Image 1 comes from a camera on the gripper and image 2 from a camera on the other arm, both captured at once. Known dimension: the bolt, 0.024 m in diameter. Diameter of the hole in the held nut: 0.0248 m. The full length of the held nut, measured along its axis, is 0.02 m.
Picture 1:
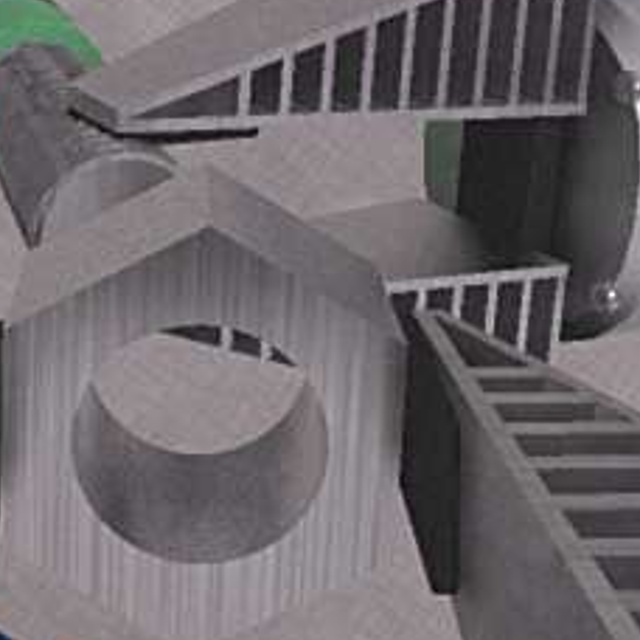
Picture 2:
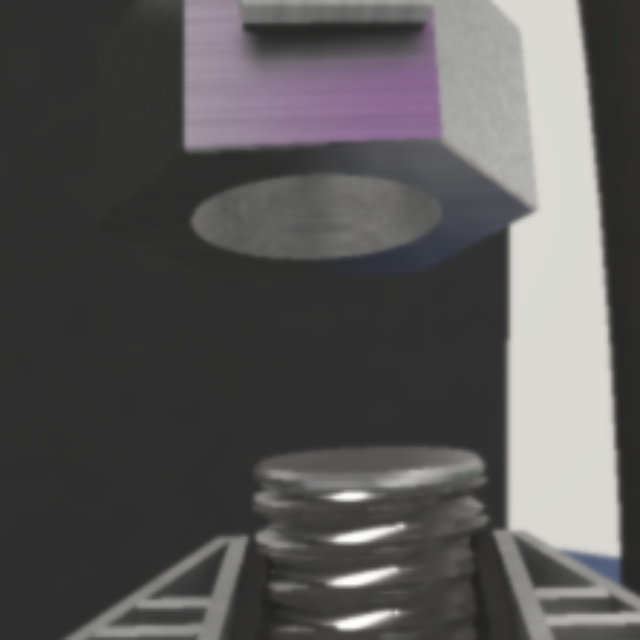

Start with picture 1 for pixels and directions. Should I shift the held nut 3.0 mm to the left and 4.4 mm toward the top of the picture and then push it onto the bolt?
No. Swing the held nut's back end 16 degrees to the right, pivoting on its leading end. Then make that move, and push it straight on.

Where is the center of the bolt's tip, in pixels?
(123, 240)

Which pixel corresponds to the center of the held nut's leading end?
(197, 351)

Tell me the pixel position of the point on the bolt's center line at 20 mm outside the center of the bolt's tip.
(163, 303)

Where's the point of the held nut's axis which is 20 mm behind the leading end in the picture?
(199, 444)

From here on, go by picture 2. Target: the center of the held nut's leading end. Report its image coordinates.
(317, 220)

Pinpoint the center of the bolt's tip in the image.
(367, 459)

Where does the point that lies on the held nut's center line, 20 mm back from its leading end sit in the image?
(310, 41)

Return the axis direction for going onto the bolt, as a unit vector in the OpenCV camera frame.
[0.04, 1.00, -0.09]

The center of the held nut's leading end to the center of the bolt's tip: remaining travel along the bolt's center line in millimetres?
24.0 mm

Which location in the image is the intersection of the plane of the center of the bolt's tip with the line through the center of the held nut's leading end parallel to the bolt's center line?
(325, 464)

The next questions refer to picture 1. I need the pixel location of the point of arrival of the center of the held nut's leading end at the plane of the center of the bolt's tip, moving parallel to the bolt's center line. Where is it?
(145, 270)
